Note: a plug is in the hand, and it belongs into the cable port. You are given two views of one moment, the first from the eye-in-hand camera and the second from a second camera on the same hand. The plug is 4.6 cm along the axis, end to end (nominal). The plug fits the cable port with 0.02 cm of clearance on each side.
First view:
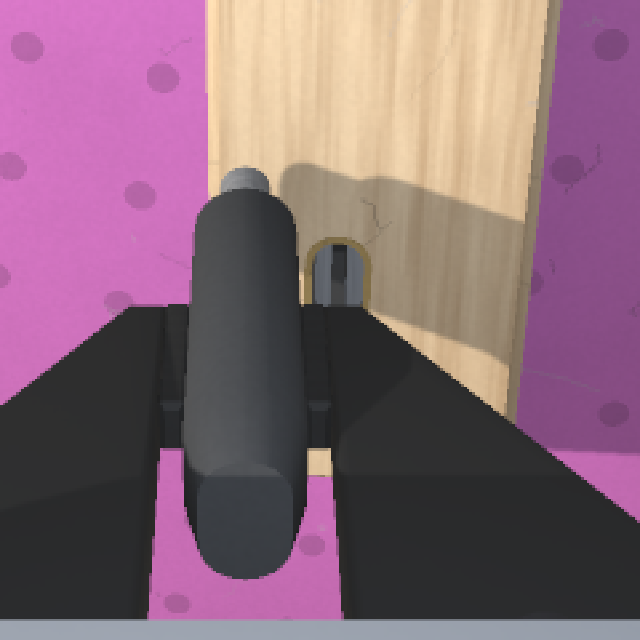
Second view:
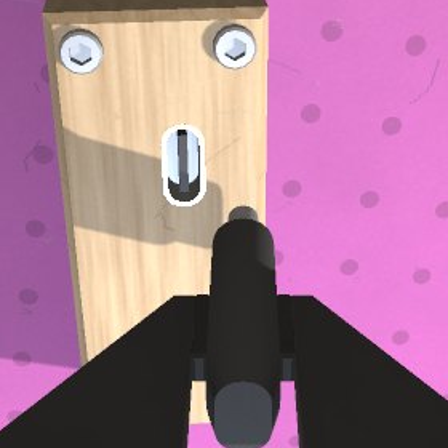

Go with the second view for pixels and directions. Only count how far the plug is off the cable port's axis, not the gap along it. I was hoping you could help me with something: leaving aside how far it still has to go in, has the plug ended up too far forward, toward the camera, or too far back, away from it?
back
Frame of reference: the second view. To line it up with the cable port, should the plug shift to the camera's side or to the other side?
the camera's side
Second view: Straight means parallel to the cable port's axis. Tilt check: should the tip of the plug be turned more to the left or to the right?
left
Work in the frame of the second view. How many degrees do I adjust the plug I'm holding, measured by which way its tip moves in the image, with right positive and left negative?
-5°
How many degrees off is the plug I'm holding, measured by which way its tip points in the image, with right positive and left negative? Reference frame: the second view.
5°
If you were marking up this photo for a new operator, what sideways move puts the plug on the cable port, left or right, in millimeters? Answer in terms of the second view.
Left, 8 mm
